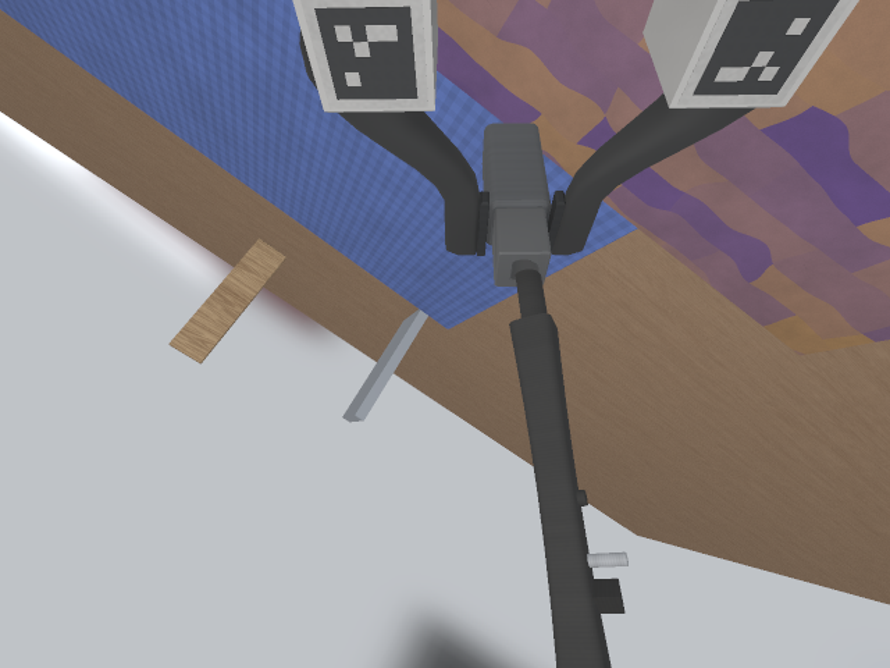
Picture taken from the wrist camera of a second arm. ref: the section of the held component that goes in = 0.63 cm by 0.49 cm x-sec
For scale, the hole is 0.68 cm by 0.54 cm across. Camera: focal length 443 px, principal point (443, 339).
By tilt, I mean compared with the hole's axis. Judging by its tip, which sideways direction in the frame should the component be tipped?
Right
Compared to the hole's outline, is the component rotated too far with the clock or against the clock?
against
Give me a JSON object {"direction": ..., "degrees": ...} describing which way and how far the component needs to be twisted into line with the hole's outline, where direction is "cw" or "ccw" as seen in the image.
{"direction": "cw", "degrees": 24}
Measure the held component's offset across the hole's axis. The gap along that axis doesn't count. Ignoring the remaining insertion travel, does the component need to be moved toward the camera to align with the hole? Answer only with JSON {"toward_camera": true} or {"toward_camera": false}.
{"toward_camera": true}
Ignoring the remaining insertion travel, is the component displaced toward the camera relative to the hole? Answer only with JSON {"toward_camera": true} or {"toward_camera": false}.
{"toward_camera": false}
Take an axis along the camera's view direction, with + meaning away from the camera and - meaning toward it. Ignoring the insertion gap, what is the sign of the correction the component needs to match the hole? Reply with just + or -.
-
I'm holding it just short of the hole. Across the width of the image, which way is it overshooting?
To the right.
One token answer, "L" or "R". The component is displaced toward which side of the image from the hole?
R
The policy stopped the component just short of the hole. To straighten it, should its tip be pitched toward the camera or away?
Its tip should be pitched away from the camera.
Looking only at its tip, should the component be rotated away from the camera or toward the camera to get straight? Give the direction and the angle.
Away from the camera, 5°
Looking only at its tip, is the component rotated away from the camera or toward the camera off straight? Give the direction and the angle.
Toward the camera, 5°
